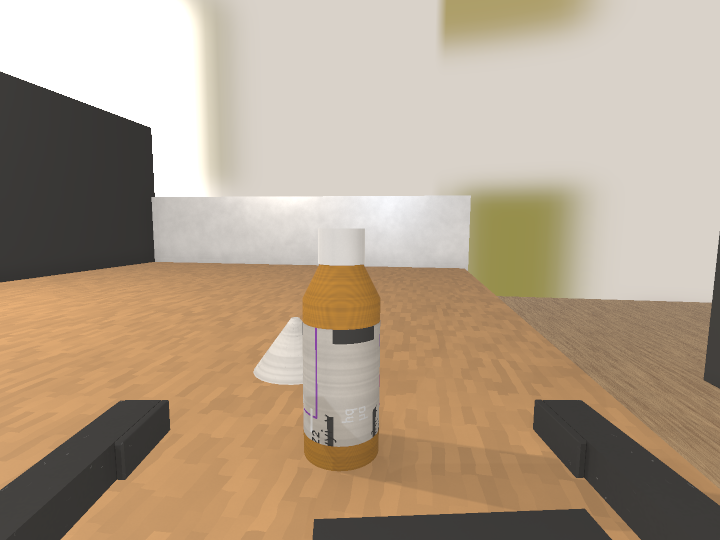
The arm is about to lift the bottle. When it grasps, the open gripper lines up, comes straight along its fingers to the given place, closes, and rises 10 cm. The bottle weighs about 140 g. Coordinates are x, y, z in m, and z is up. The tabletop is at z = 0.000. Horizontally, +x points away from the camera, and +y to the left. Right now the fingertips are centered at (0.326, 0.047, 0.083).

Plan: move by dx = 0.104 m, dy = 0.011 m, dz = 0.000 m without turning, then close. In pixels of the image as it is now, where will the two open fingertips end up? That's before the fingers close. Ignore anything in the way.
(239, 325) and (432, 325)

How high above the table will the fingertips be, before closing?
0.084 m

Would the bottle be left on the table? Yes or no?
Yes

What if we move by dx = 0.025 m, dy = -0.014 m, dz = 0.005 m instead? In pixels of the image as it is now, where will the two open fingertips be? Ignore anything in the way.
(241, 368) and (541, 368)

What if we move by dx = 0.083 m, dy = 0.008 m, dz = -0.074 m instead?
(236, 471) and (441, 470)
